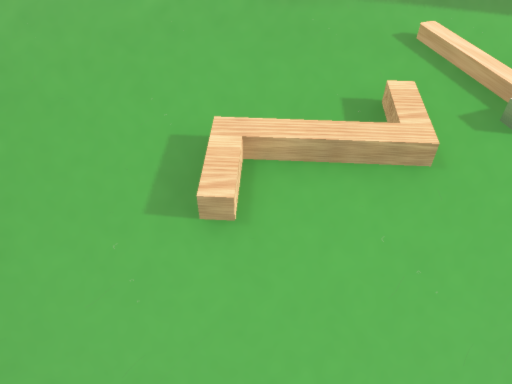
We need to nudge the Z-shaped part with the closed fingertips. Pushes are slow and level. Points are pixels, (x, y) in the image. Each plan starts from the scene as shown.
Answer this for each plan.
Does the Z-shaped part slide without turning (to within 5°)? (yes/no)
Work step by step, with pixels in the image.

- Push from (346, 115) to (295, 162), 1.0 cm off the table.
Center of mass: (321, 141)
Looking along the push, its line passes 0.1 cm right of the center of mass.
That leaves almost no lever to turn it.
Answer: yes

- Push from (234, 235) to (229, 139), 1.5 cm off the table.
Center of mass: (321, 141)
Looking along the push, its line passes 6.8 cm left of the center of mass.
Pushing on the left turns it clockwise.
Answer: no

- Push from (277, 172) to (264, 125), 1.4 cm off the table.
Center of mass: (321, 141)
Looking along the push, its line passes 3.9 cm left of the center of mass.
Pushing on the left turns it clockwise.
Answer: no
